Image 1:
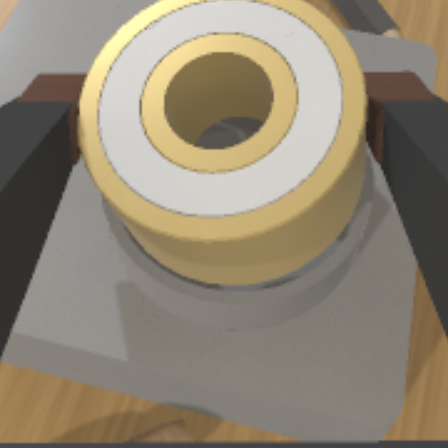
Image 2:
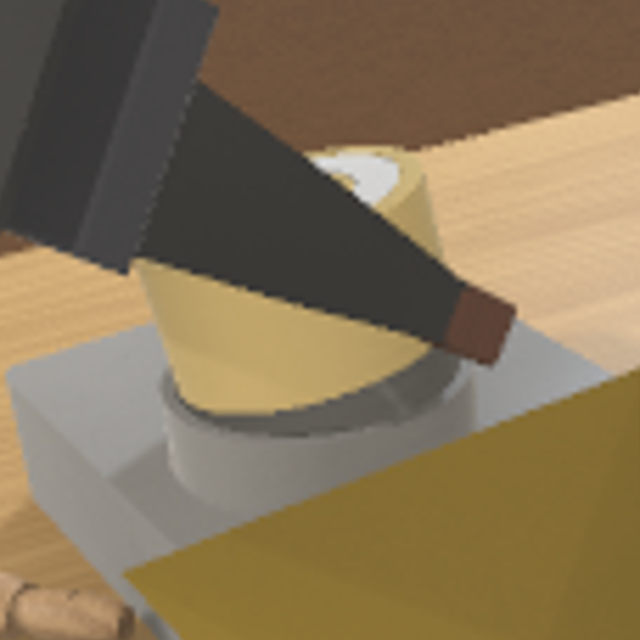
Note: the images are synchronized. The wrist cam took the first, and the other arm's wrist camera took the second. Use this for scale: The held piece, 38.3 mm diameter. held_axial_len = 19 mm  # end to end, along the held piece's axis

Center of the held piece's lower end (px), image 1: (237, 159)
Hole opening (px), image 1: (237, 170)
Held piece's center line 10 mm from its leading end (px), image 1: (227, 129)
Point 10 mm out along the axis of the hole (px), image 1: (237, 136)
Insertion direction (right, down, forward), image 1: [0.00, 0.60, 0.80]
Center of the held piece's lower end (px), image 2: (314, 343)
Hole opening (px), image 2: (316, 367)
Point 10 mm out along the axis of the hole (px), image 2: (309, 296)
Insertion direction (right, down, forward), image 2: [0.11, 0.78, 0.62]
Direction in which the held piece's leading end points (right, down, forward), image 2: [0.28, 0.78, 0.56]
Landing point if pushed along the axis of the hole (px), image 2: (316, 367)
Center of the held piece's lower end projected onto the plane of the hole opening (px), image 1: (237, 170)
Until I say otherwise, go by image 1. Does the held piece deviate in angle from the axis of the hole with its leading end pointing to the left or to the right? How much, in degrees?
Right, 8°
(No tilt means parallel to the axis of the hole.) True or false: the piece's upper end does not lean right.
true
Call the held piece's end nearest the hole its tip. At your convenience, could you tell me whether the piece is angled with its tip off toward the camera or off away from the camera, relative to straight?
Away
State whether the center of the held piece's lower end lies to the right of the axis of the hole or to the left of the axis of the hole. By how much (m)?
0.000 m
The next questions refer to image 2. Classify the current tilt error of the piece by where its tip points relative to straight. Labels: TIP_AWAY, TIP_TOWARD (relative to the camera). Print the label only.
TIP_TOWARD
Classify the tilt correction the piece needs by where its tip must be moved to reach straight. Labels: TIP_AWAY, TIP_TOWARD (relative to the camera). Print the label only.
TIP_AWAY
